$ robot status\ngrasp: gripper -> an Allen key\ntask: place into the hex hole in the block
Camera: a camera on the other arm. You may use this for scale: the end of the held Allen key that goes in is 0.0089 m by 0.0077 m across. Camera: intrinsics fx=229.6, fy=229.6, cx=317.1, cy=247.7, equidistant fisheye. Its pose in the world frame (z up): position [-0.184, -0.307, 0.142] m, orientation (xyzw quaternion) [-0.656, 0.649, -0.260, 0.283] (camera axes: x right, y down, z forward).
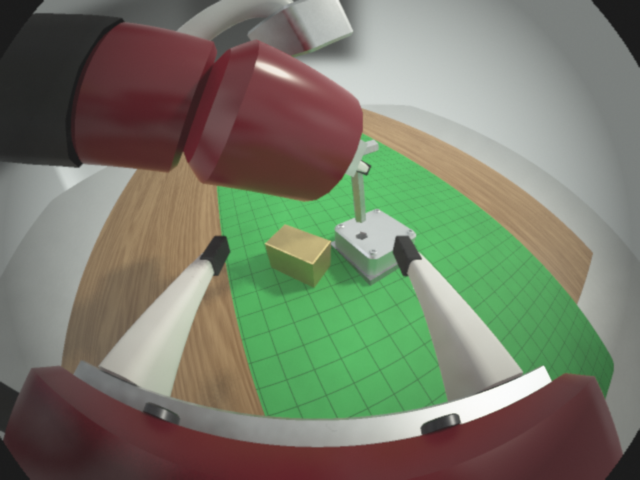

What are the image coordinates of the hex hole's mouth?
[361, 235]

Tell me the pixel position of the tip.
[360, 220]

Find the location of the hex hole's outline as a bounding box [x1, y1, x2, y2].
[355, 232, 366, 239]

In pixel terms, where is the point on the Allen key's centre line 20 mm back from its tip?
[358, 197]

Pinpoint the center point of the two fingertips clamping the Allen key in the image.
[359, 166]

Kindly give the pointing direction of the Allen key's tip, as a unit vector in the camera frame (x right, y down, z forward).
[0.17, 0.75, 0.64]

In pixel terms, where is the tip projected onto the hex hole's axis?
[361, 220]

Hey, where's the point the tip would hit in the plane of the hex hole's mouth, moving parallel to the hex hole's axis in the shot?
[359, 235]

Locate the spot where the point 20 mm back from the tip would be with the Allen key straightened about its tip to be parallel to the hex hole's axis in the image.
[361, 196]

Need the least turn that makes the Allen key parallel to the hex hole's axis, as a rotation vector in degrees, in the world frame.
[5, 1, -1]

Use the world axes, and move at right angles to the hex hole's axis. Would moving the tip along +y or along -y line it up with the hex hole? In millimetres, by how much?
1.0 mm -y

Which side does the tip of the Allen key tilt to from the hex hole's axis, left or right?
Right

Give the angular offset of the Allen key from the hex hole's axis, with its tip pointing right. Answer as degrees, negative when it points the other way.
+5

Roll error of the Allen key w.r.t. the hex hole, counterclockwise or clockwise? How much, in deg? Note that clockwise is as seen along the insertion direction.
Can't tell exactly from this view: somewhere between 18 degrees clockwise and 17 degrees counterclockwise. A closer look or another angle would help.

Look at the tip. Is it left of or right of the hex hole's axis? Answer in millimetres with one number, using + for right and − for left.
-1.0
